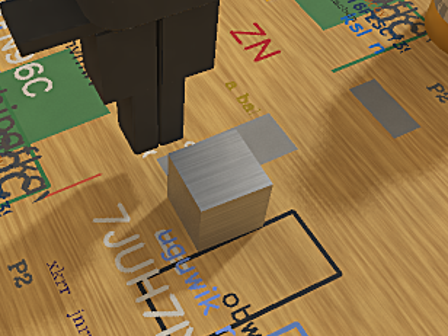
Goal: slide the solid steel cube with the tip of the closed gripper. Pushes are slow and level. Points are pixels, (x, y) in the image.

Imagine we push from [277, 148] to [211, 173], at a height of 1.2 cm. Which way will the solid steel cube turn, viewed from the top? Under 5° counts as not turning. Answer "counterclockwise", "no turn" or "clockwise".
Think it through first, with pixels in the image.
In the image, it goes mostly left.
The center of mass is at [216, 191].
The push's line passes above the center of mass.
Pushing left, above the center of mass, turns it counterclockwise.
Answer: counterclockwise
